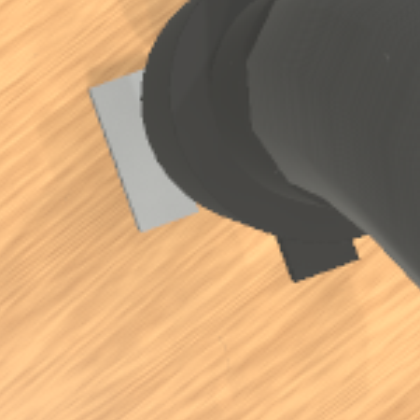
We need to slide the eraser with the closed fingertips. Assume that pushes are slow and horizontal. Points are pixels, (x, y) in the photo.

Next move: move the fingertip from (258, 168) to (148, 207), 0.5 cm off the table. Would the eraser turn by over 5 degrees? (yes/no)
yes
